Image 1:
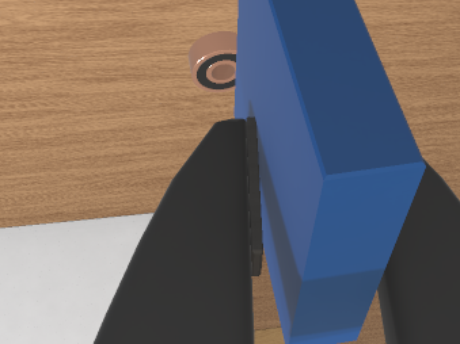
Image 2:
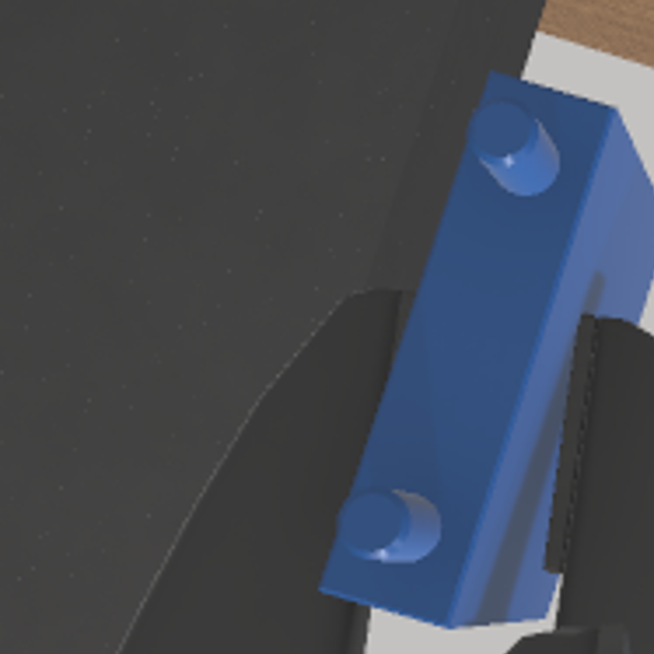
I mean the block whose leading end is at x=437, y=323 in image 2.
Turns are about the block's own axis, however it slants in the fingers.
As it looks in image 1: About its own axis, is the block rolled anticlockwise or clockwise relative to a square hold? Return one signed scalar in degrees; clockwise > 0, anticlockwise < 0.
-9
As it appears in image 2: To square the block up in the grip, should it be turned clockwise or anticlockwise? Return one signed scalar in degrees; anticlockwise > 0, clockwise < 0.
9
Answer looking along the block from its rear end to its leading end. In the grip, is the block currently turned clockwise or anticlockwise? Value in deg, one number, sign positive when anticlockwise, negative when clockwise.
9
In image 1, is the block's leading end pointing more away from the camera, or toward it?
Away
